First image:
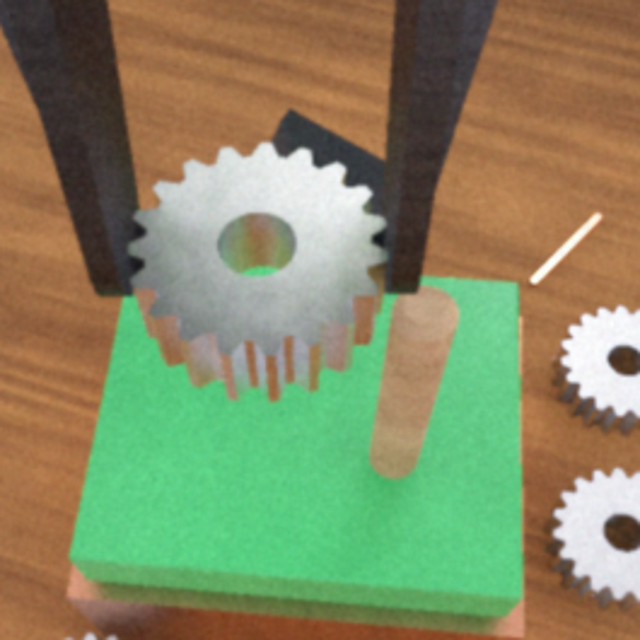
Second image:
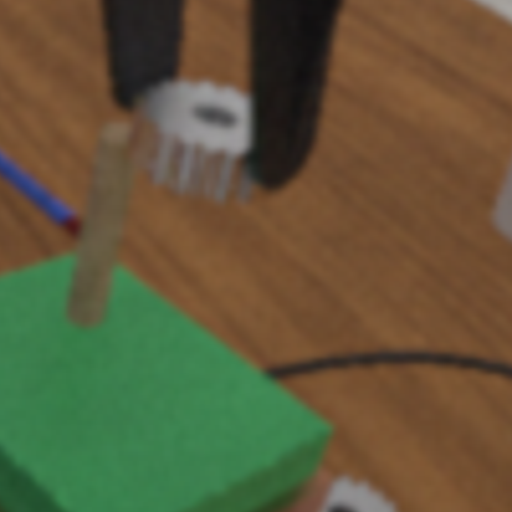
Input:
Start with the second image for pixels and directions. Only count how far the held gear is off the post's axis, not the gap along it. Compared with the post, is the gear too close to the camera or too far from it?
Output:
Too close
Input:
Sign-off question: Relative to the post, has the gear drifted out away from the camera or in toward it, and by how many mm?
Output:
In toward the camera, 16 mm
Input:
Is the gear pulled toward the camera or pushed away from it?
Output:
pulled
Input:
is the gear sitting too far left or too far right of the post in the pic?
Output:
too far right
